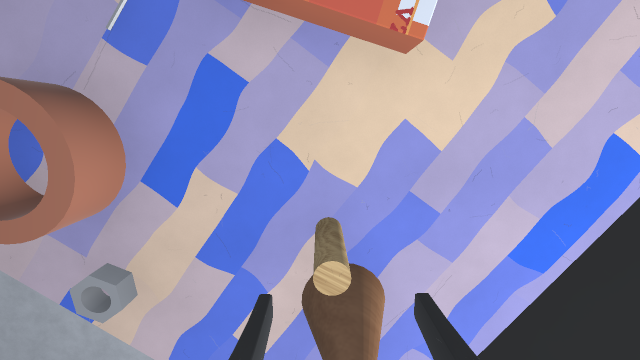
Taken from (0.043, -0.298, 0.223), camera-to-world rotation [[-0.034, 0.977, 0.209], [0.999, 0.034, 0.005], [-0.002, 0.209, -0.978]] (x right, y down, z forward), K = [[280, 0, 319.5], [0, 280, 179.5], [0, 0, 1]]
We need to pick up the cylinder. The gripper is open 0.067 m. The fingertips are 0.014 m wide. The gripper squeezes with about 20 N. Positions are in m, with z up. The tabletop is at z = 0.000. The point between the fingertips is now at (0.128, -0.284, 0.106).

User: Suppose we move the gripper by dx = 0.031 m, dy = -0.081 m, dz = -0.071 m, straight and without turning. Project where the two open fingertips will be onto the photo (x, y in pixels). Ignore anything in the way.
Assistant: (179, 277) and (269, 276)

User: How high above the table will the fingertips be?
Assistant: 0.035 m

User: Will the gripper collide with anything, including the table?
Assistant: Yes
